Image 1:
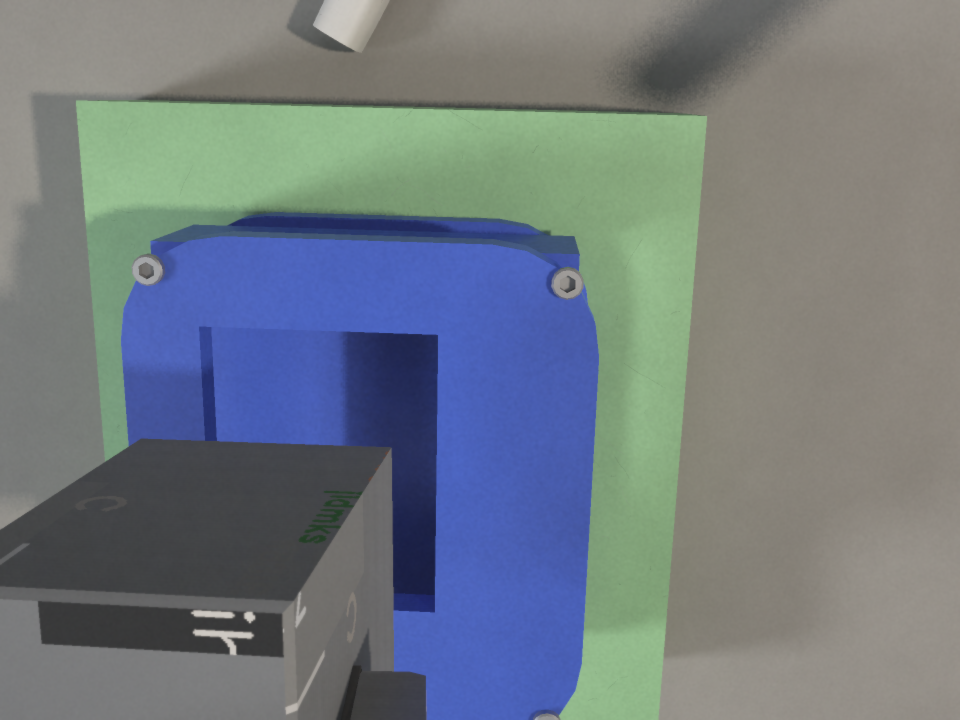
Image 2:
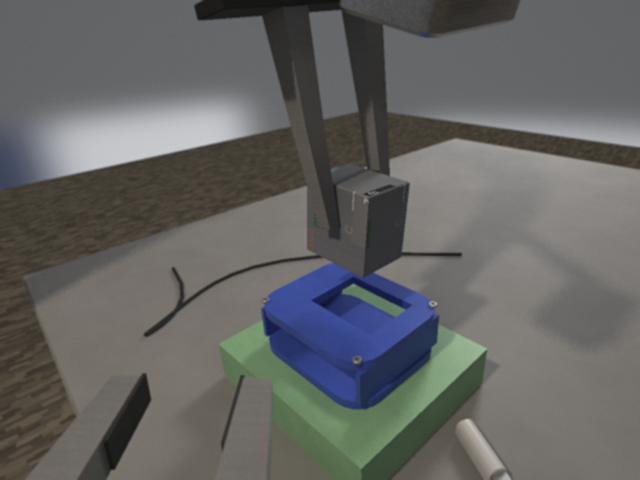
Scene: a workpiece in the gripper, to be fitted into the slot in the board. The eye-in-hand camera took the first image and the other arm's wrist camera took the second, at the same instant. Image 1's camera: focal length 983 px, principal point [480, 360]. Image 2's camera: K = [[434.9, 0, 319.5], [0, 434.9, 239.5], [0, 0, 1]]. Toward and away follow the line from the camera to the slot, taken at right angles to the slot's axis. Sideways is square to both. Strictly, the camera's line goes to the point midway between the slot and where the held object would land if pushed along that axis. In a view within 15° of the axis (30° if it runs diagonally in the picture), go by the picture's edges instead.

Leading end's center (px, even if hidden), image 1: [272, 597]
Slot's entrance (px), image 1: [320, 474]
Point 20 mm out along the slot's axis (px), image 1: [292, 525]
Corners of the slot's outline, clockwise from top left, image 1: [198, 326], [438, 334], [434, 612], [213, 601]
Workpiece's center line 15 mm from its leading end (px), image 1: [234, 651]
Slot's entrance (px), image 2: [360, 302]
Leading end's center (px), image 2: [353, 254]
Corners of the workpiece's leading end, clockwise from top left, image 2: [308, 250], [345, 234], [399, 258], [362, 278]
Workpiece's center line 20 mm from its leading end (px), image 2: [355, 222]
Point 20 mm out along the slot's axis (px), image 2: [360, 274]
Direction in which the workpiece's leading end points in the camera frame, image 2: [-0.02, 0.89, 0.45]
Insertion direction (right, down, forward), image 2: [0.06, 0.89, 0.44]
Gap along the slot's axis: 31.3 mm
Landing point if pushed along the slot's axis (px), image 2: [354, 299]
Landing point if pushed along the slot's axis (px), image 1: [321, 503]
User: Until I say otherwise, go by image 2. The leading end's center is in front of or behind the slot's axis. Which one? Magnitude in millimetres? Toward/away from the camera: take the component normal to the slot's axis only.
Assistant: 3.7 mm behind
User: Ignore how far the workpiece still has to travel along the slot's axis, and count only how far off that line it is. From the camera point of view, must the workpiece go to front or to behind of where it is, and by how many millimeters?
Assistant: To front, 3.7 mm
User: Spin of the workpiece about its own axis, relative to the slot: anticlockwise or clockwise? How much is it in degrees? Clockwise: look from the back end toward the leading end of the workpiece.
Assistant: 1° anticlockwise
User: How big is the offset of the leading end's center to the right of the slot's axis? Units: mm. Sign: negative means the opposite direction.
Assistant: -3.7
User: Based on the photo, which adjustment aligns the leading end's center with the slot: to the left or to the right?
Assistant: Right
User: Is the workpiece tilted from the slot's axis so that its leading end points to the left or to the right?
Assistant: Left
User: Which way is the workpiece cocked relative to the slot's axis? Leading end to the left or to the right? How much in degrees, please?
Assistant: 4° left
